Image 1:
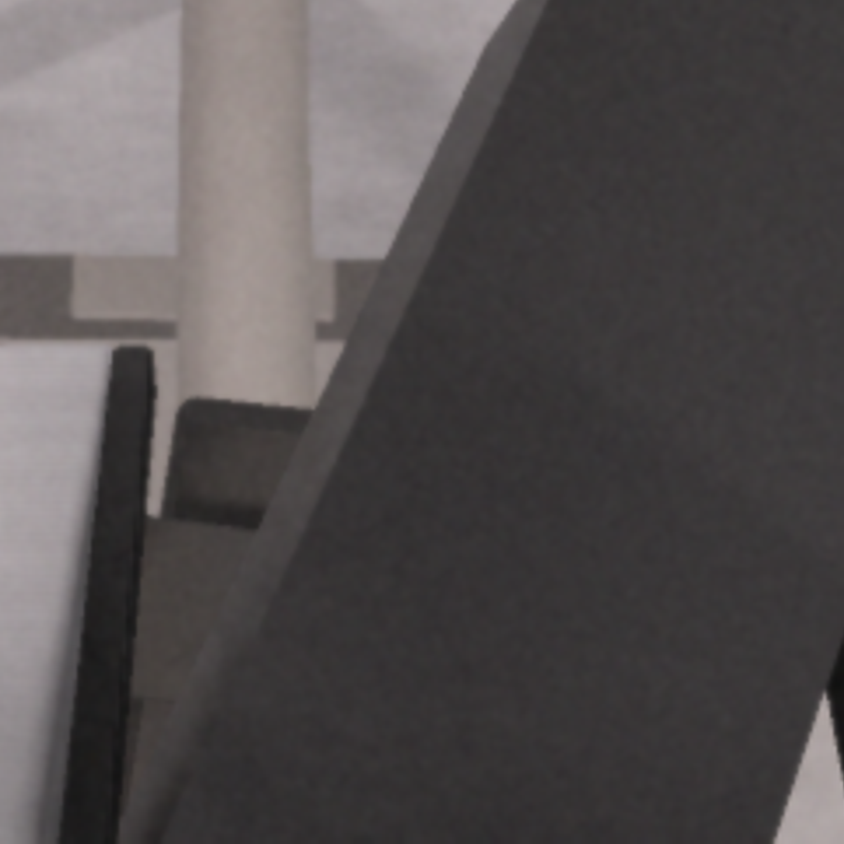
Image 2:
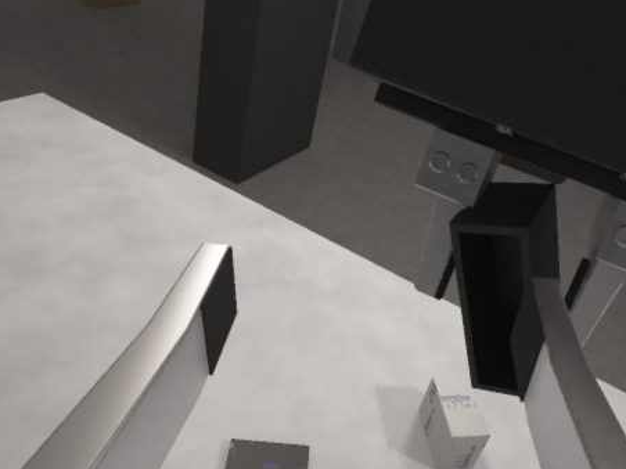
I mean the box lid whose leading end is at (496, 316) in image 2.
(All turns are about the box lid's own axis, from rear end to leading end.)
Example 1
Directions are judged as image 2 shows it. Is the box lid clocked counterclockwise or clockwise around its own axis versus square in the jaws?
Counterclockwise
